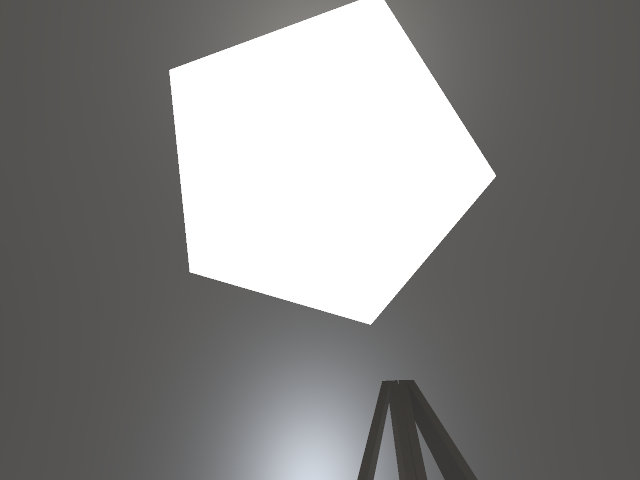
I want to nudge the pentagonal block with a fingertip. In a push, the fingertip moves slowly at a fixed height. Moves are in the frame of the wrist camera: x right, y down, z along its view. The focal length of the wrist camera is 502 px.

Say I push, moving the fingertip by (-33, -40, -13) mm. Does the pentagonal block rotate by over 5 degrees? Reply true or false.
true

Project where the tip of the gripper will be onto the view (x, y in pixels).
(231, 195)

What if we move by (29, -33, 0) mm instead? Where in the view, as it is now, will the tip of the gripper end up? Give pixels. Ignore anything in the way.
(536, 232)
